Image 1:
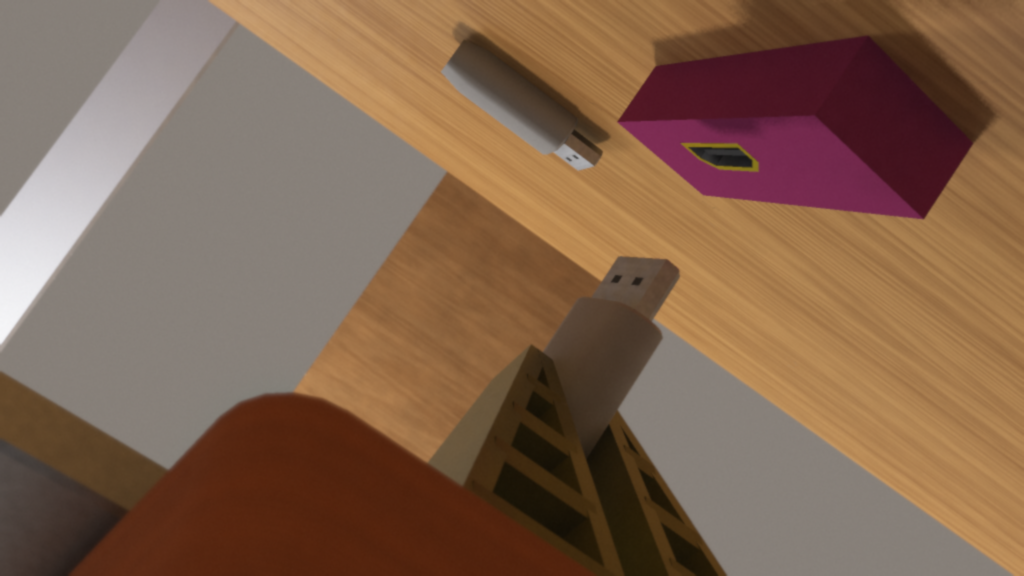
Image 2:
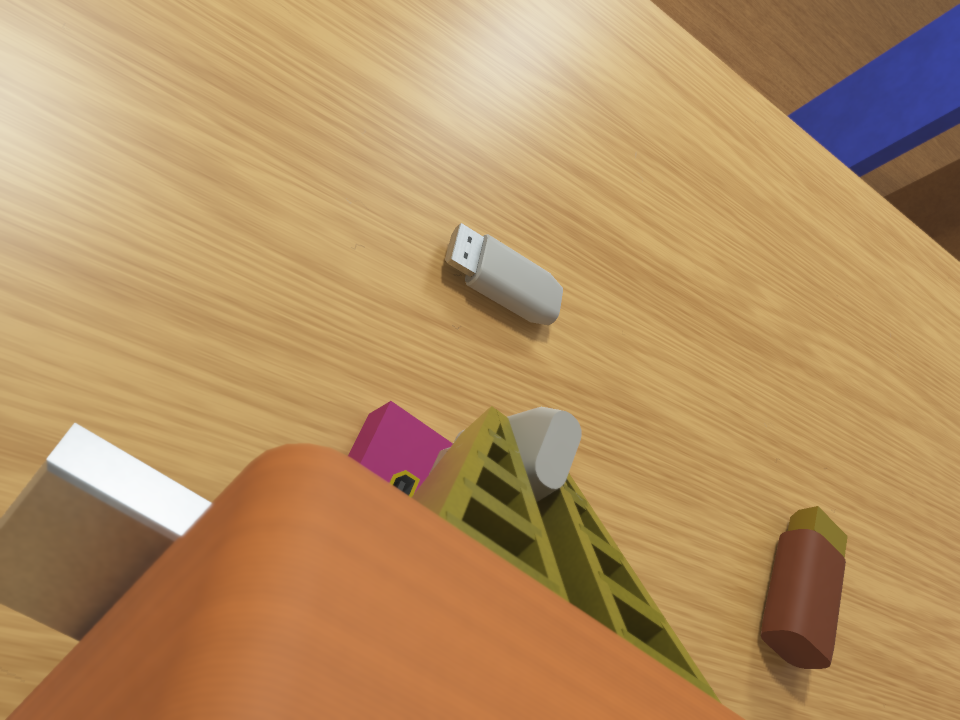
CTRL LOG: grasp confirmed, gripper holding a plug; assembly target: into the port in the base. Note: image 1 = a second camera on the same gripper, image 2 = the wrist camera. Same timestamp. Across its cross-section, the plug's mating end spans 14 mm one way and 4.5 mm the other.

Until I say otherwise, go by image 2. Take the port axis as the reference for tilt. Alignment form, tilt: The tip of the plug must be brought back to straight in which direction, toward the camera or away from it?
The tip must be brought back 3° toward the camera.

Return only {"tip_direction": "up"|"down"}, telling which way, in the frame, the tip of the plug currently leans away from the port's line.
{"tip_direction": "up"}

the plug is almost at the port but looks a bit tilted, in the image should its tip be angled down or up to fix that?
its tip should be angled down.

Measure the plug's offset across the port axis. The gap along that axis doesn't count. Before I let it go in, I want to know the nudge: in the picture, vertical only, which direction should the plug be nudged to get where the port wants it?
Down

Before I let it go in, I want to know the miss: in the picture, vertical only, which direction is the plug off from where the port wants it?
Up
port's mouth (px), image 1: (723, 156)
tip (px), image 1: (652, 265)
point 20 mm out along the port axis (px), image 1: (648, 267)
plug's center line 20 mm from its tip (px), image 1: (580, 377)
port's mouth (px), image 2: (396, 501)
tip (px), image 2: (438, 475)
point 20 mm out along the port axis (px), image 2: (442, 483)
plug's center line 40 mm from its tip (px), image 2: (559, 449)
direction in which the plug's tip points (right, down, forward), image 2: [-0.56, 0.24, 0.79]
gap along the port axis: 1.91 cm
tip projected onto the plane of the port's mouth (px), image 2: (394, 493)
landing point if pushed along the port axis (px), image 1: (722, 161)
